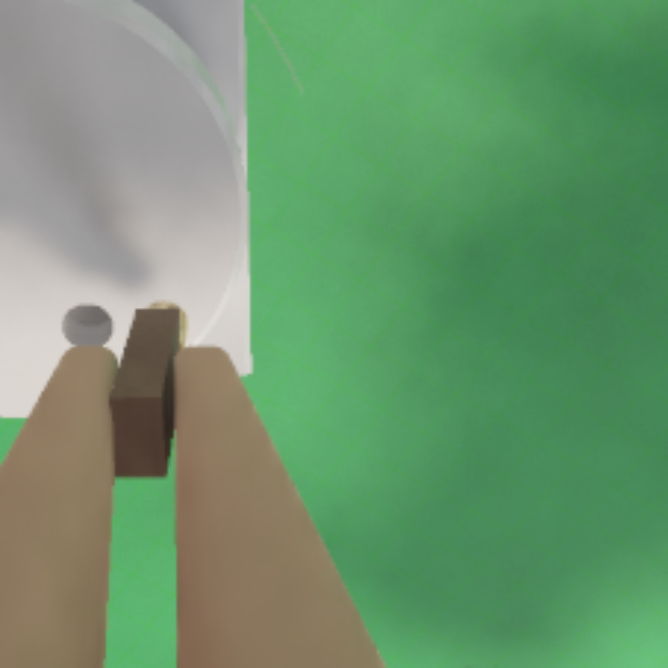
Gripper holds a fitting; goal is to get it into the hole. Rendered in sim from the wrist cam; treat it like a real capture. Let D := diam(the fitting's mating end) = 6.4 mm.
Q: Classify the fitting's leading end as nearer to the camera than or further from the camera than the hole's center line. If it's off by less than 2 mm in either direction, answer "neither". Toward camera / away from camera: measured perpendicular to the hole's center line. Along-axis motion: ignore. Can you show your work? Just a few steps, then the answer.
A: Tip at (164, 322), hole at (87, 326)
Gap along the axis ≈ 7.7 mm
Pushed straight in, it lands at (164, 296)
Its miss has a component of 35.8 px nearer to the camera
Scale that way ≈ 6.37 px/mm
Offset = 35.8 / 6.37 = 5.6 mm
Final answer: nearer
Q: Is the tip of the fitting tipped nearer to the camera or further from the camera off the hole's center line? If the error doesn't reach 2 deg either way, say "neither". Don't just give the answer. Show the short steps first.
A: Tip at (164, 322)
30 mm back along its center line: (141, 425)
If it were straight, that would be at (164, 456)
The difference has a component of 27.9 px nearer to the camera
At about 7.9 px/mm, that's 27.9 / 7.9 = 3.5 mm
Its tail end leans asin(3.5 / 30) = 7° that way, so its tip points further from the camera
Final answer: further
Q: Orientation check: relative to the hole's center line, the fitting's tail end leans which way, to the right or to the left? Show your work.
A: Tip at (164, 322)
30 mm back along its center line: (141, 425)
If it were straight, that would be at (164, 456)
The difference has a component of 25.8 px to the left
At about 9.42 px/mm, that's 25.8 / 9.42 = 2.7 mm
Its tail end leans asin(2.7 / 30) = 5° that way, so its tip points to the right
Final answer: left
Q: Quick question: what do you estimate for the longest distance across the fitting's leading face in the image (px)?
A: 48
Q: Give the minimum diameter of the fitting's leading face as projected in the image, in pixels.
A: 45
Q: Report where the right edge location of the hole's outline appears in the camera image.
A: (113, 328)
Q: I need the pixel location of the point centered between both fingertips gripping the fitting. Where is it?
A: (146, 377)
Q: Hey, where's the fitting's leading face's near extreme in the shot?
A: (166, 300)
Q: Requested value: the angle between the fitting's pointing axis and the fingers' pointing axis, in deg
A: 14
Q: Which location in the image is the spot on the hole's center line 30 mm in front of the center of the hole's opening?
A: (70, 452)
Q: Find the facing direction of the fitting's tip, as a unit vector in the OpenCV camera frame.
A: [0.08, -0.29, 0.95]
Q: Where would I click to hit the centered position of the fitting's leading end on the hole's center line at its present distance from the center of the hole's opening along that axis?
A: (83, 354)
